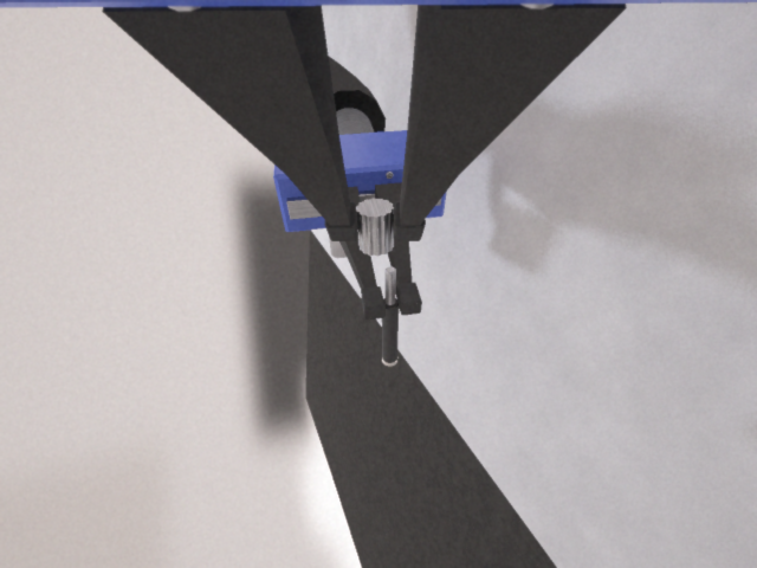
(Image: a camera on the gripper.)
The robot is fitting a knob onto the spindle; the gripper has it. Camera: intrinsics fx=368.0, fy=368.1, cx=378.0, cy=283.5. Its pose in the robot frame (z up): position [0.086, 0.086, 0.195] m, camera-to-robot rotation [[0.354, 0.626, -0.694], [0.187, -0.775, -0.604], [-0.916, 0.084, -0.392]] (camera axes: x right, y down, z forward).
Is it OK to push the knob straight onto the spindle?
Not yet. Move the knob 6.3 mm right and 18.2 mm away from the camera. Then push it straight on.
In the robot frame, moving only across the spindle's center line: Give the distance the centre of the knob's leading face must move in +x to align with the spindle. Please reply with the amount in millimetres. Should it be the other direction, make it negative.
-14.7
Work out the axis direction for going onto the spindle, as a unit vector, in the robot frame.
[0.00, -0.98, -0.21]
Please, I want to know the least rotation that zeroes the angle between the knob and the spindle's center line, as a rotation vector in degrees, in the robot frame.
[0, 0, -1]
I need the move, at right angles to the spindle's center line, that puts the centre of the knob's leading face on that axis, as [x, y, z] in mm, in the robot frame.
[-14.7, 2.7, -12.2]
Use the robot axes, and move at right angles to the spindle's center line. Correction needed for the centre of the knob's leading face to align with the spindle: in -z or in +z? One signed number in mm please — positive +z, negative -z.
-12.2
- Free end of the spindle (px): (390,269)
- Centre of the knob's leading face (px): (376,245)
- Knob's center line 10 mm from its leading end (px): (375,224)
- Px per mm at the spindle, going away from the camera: 1.3
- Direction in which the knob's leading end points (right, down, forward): [0.03, 0.75, 0.66]
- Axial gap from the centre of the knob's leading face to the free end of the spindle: 27.8 mm
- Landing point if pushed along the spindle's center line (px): (377,295)
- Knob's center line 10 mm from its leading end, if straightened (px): (376,224)
